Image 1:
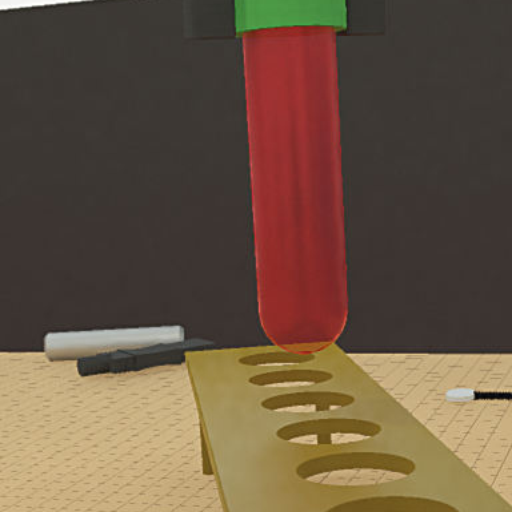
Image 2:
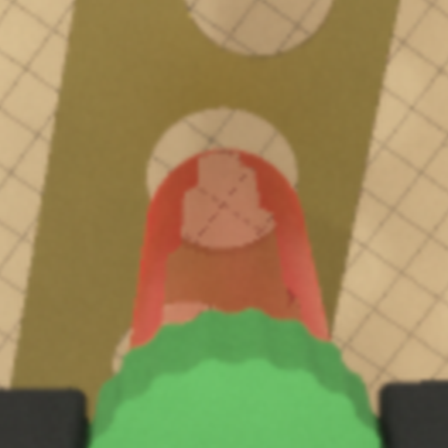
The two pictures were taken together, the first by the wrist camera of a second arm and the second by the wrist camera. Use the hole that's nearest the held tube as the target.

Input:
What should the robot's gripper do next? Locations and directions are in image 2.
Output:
It's lined up and straight, so slide it straight in.

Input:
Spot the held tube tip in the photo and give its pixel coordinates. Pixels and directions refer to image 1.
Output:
(305, 352)

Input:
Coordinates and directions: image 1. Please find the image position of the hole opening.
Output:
(307, 401)

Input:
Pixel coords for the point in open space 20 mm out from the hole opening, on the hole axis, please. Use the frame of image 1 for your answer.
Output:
(303, 326)

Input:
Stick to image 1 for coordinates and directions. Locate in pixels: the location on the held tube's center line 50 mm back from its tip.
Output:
(295, 157)

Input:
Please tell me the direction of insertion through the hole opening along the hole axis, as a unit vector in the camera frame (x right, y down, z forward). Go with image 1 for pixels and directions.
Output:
[0.06, 0.98, 0.18]

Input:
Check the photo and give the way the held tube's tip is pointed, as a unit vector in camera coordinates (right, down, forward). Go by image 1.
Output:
[0.06, 0.98, 0.18]

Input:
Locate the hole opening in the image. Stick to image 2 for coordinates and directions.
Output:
(222, 182)

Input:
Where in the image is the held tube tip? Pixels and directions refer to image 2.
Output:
(224, 204)

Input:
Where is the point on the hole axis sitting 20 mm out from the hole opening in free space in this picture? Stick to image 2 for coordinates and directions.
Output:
(224, 220)

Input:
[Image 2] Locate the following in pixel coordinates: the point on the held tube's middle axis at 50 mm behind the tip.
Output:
(229, 328)

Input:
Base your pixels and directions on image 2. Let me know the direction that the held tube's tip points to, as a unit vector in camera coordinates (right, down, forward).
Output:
[-0.05, -0.17, 0.98]

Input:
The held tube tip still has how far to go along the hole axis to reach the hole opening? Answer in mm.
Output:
12.9 mm

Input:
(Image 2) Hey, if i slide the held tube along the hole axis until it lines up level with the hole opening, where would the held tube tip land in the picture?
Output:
(223, 181)

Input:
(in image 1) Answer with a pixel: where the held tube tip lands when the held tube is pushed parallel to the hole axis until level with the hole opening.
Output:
(307, 401)
